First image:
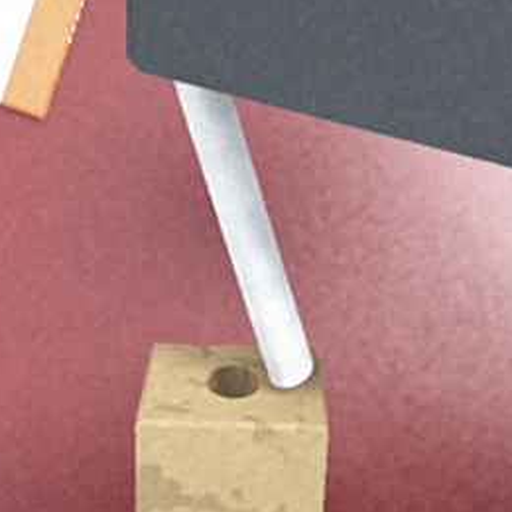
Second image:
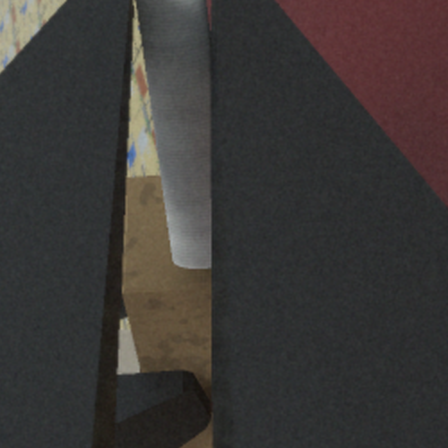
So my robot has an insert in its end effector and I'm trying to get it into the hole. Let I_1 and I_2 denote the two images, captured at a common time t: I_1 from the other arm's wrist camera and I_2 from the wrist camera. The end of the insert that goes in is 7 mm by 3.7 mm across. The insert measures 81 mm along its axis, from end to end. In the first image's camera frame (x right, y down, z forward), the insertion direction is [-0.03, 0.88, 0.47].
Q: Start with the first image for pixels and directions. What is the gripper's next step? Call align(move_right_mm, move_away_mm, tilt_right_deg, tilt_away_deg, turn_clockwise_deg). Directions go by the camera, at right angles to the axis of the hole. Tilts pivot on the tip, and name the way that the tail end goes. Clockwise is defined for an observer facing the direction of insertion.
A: align(-4.8, 0.0, 19, 2, -1)
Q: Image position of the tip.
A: [291, 369]
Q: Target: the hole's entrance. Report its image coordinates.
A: [233, 380]
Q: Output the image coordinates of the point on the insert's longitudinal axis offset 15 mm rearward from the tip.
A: [238, 200]
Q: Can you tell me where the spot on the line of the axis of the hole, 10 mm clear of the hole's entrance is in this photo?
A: [236, 265]
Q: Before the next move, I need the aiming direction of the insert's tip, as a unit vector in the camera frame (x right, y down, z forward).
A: [0.30, 0.83, 0.46]
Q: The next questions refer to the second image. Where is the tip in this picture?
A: [204, 257]
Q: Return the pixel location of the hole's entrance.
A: [204, 225]
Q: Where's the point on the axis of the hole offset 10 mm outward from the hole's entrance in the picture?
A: [196, 171]
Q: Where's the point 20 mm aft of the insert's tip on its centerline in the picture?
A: [183, 98]
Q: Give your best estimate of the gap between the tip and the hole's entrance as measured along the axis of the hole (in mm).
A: 1.2
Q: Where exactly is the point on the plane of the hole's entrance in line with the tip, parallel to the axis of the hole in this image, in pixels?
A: [205, 263]
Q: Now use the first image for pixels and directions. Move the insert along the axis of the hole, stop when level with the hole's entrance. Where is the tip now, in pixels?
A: [290, 382]
